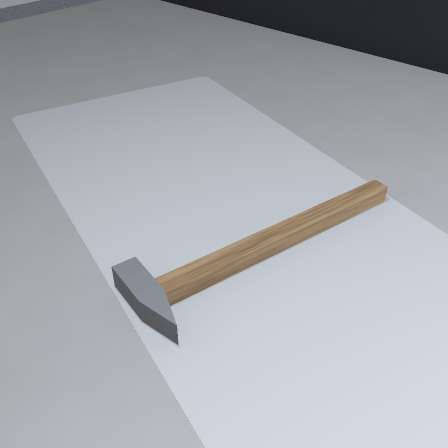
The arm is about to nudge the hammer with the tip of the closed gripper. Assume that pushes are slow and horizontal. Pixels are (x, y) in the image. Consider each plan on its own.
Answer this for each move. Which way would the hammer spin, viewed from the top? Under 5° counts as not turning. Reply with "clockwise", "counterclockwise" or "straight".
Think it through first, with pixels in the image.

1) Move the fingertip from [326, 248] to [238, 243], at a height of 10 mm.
Center of mass: [171, 283]
Looking along the push, its line passes 54 mm right of the center of mass.
Pushing on the right turns it counterclockwise.
Answer: counterclockwise

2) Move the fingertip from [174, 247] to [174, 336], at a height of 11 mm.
Center of mass: [171, 283]
Looking along the push, its line passes 3 mm left of the center of mass.
The fingertip meets that side 31° from head-on, so it slides along it, and the force ends up left of the center of mass.
That turns it clockwise.
Answer: clockwise

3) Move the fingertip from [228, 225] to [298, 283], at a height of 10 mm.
Center of mass: [171, 283]
Looking along the push, its line passes 81 mm left of the center of mass.
Pushing on the left turns it clockwise.
Answer: clockwise

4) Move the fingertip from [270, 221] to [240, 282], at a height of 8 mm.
Center of mass: [171, 283]
Looking along the push, its line passes 50 mm left of the center of mass.
Pushing on the left turns it clockwise.
Answer: clockwise

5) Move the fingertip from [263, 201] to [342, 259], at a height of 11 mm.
Center of mass: [171, 283]
Looking along the push, its line passes 129 mm left of the center of mass.
Pushing on the left turns it clockwise.
Answer: clockwise
